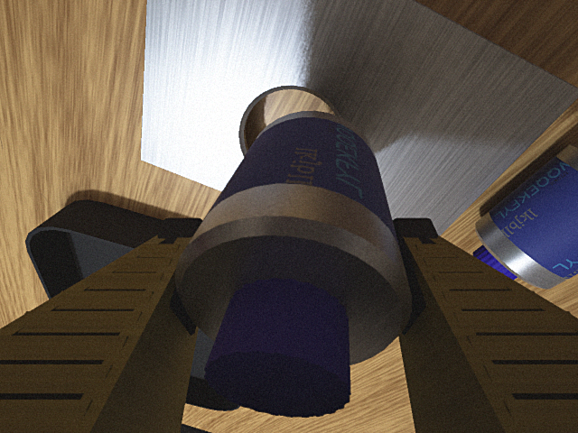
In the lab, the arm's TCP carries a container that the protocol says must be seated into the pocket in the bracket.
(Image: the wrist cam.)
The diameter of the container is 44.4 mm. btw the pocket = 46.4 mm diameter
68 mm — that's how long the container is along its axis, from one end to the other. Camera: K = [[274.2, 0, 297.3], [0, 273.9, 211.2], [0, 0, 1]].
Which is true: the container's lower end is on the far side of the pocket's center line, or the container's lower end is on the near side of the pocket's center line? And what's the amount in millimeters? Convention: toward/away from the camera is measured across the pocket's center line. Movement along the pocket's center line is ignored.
6.1 mm to the near side
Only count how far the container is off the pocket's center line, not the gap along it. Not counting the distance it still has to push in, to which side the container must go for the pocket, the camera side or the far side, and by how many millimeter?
To the far side, 6.1 mm.
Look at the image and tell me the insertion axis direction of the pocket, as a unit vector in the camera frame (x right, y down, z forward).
[0.12, -0.59, 0.80]
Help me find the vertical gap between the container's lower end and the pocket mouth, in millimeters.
34.6
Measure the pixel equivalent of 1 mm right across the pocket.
2.2
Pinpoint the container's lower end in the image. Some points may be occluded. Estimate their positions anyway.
(311, 173)
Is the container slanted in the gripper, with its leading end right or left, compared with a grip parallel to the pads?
Right
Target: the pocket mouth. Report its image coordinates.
(291, 143)
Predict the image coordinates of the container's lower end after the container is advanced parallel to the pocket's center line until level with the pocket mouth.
(317, 137)
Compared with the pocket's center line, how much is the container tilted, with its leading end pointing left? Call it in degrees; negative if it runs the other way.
0
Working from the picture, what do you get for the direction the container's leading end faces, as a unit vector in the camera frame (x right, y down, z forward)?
[0.12, -0.59, 0.80]
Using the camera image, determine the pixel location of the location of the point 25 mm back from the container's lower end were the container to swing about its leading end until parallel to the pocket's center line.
(304, 216)
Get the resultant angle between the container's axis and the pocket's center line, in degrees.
0
